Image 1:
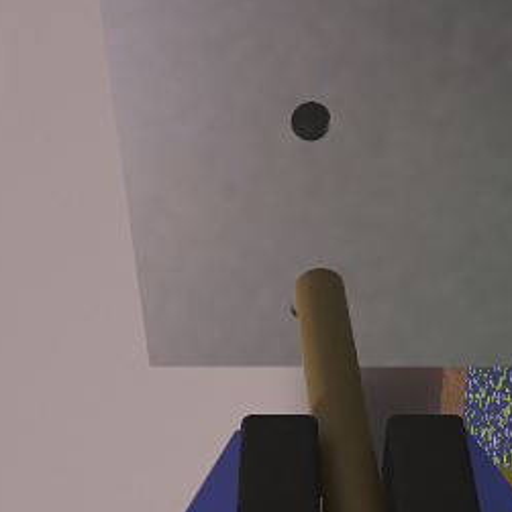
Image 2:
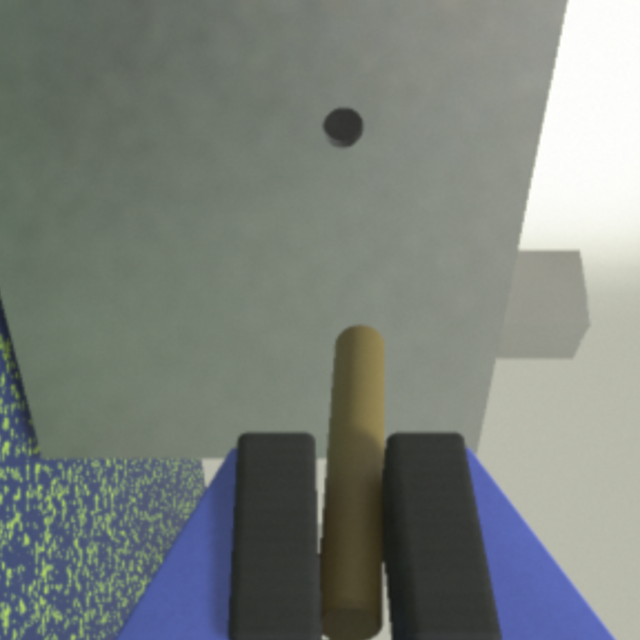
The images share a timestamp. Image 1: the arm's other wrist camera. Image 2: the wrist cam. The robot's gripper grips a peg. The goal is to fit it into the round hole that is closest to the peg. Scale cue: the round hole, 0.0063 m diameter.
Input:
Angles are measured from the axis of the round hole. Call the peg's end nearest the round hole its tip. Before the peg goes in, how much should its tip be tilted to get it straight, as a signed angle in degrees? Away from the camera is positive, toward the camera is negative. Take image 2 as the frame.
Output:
-4°

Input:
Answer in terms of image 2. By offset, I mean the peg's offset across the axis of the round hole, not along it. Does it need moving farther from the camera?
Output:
No.

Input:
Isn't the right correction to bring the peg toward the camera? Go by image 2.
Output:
Yes

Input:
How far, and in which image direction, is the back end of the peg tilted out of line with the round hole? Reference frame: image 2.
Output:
4° to the left

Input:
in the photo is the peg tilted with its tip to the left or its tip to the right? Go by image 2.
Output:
right

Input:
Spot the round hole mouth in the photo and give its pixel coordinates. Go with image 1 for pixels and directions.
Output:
(310, 121)

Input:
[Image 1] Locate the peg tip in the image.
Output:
(318, 286)

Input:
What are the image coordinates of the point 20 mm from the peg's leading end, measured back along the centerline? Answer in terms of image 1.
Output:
(337, 406)

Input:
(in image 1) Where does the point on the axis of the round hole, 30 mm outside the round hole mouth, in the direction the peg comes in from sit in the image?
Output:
(314, 221)

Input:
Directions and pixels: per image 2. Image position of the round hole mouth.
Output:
(343, 127)

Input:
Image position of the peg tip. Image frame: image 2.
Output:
(359, 344)

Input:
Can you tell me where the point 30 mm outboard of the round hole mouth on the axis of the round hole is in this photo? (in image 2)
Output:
(352, 230)

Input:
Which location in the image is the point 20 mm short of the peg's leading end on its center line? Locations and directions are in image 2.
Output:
(355, 448)

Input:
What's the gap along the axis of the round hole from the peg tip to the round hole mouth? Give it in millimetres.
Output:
50 mm

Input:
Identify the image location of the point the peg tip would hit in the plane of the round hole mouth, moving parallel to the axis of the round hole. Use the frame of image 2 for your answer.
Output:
(342, 149)

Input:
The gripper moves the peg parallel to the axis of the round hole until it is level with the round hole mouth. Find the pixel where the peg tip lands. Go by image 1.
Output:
(311, 100)

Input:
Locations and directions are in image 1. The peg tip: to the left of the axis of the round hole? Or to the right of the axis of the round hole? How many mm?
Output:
0 mm

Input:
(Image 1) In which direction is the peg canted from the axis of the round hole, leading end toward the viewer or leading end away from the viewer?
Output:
Toward

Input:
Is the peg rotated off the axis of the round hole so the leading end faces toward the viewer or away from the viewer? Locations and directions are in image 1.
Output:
Toward
